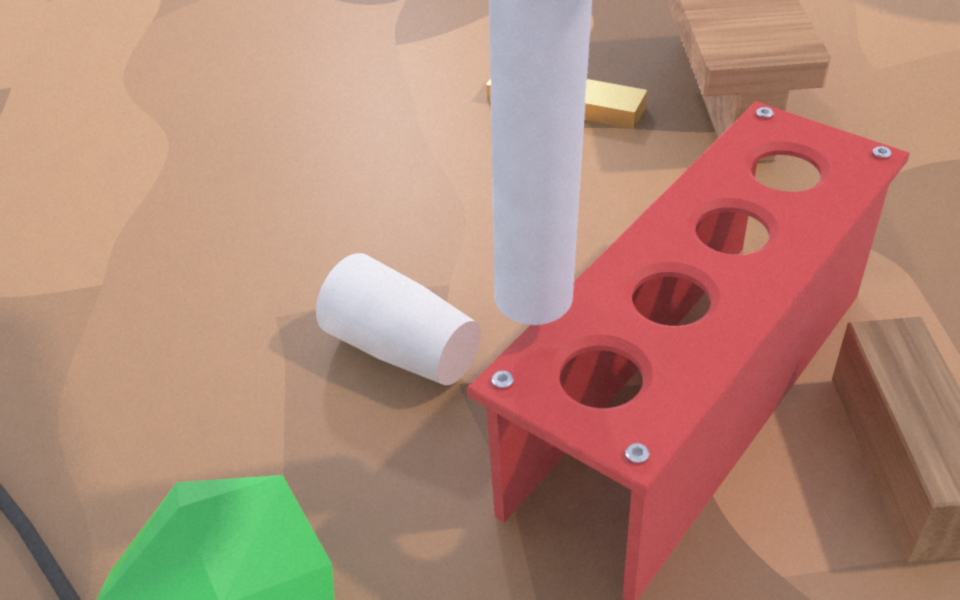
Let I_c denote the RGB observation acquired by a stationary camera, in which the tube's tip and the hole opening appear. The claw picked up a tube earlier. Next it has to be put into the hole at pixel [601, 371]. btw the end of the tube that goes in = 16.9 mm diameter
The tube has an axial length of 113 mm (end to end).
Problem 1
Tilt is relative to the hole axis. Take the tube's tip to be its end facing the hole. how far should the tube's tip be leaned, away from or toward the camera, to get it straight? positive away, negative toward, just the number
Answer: -3.0°
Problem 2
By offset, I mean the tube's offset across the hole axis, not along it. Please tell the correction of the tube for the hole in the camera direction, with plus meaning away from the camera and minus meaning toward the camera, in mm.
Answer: -14 mm
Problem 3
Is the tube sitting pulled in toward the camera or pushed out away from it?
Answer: Pushed out away from the camera, 14 mm.
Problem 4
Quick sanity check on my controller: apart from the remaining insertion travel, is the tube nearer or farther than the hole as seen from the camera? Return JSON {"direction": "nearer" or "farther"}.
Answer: {"direction": "farther"}
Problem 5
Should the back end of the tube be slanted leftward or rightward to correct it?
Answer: It should be slanted leftward.
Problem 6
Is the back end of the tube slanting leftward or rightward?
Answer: It slants rightward.
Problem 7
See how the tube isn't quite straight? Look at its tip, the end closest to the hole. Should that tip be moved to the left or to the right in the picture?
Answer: Right
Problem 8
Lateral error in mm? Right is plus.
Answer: -15 mm
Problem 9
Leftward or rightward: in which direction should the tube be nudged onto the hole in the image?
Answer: Rightward
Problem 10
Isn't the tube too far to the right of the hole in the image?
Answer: No
